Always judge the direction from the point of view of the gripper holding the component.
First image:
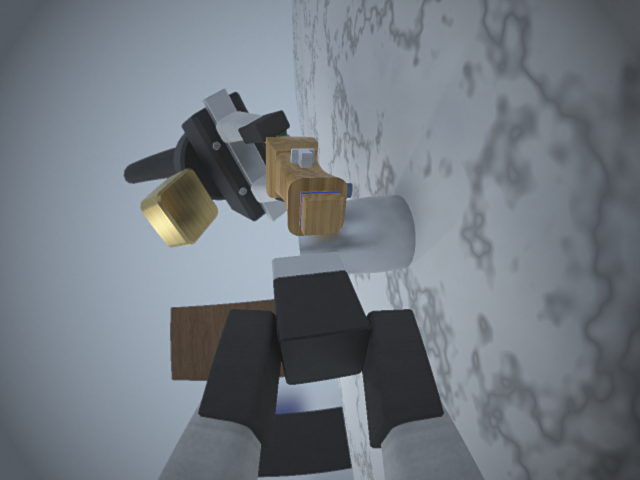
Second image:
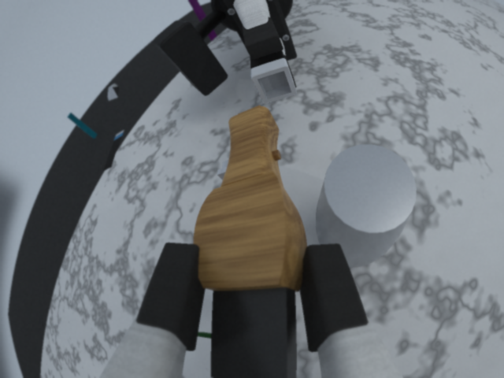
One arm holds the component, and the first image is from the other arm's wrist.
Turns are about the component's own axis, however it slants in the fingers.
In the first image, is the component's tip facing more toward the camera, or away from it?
Toward

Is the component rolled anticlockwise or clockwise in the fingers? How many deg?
26.4° anticlockwise
